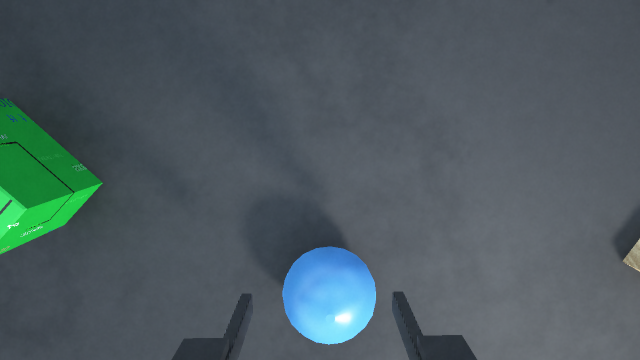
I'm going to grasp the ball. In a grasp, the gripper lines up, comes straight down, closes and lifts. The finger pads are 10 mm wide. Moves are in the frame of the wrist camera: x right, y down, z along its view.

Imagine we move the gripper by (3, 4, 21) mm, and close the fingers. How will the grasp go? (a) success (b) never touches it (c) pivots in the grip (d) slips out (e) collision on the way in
a

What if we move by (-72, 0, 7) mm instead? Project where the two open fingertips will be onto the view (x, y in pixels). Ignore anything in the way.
(97, 298) and (230, 296)

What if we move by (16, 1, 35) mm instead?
(293, 283) and (408, 281)

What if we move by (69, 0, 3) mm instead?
(407, 300) and (543, 298)

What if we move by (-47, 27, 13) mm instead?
(158, 351) and (287, 349)

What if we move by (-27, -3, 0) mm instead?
(192, 295) and (331, 293)

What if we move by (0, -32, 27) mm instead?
(262, 222) and (382, 221)

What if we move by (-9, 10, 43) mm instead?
(251, 296) and (361, 295)

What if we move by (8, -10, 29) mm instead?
(278, 264) and (396, 262)
